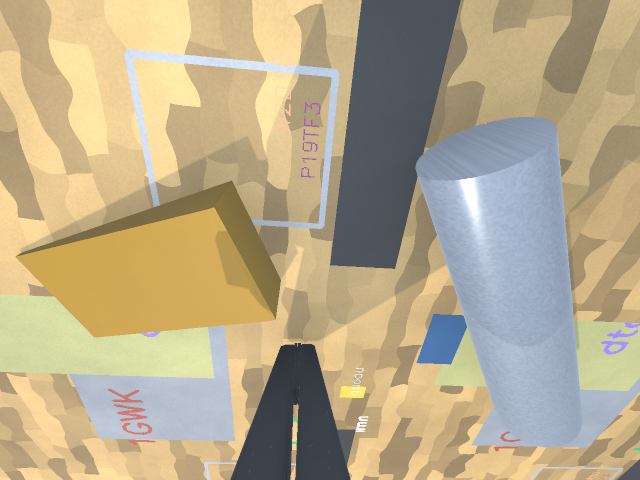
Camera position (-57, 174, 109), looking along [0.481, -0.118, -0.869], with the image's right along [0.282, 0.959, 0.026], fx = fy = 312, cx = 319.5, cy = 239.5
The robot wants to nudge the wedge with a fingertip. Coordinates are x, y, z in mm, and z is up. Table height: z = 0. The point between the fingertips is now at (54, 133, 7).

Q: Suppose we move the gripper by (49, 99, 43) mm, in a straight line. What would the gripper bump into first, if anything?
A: Nothing
